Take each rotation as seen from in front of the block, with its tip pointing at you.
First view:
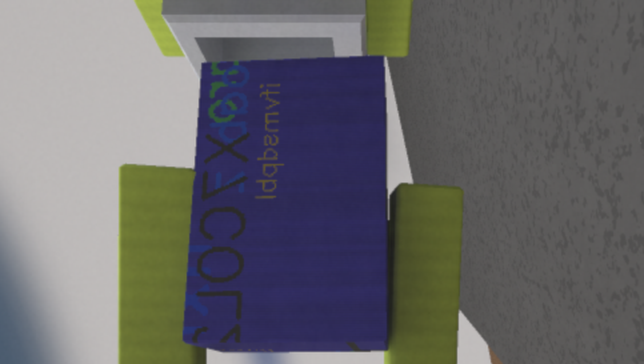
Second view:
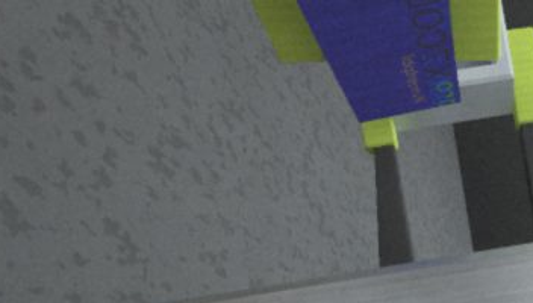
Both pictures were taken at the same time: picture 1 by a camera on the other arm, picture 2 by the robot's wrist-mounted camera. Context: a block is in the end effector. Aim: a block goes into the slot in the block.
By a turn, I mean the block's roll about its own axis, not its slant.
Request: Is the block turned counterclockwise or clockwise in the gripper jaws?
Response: clockwise
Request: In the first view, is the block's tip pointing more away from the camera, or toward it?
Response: away
